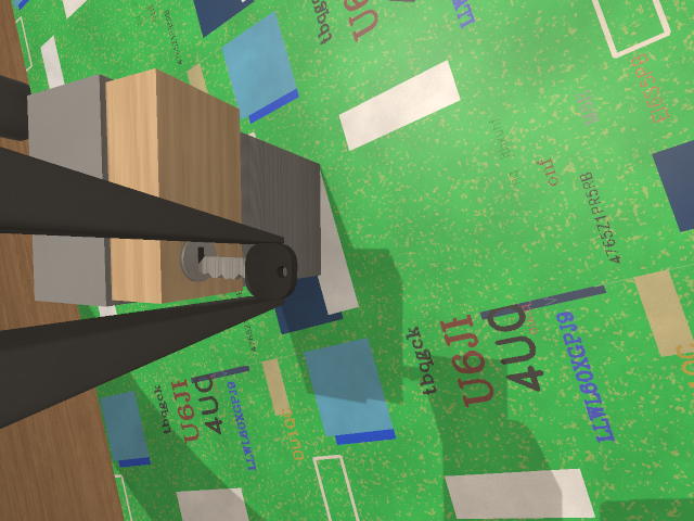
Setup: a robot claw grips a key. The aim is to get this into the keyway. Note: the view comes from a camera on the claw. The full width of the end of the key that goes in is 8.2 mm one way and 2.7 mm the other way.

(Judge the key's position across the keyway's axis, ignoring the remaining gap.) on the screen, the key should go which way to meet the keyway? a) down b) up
b

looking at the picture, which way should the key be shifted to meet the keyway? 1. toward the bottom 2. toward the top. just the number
2

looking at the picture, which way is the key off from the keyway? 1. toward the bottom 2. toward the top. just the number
1
